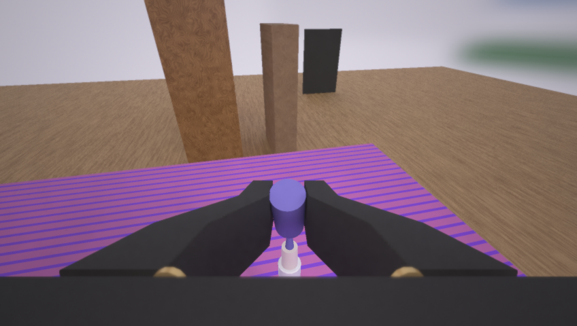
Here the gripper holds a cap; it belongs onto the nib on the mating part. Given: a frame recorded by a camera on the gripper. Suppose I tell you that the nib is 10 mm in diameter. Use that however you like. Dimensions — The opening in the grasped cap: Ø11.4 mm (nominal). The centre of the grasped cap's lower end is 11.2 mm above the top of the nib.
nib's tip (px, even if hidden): (289, 234)
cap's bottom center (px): (289, 224)
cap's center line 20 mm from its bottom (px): (288, 206)
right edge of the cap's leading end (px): (304, 224)
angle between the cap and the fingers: 47°
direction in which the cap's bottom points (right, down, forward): [0.03, 0.60, 0.80]
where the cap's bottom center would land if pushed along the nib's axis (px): (289, 239)
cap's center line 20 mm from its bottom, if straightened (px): (289, 193)
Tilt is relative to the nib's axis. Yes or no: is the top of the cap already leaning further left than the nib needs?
yes
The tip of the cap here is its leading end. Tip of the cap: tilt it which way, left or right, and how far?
2° to the left
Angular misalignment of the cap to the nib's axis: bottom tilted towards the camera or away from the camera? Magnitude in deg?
away, 21°
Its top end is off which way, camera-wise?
Toward the camera.
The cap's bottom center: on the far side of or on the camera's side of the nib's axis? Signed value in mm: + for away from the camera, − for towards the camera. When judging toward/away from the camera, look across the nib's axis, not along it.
-3.1
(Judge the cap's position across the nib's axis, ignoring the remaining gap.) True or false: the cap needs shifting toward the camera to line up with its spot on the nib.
False
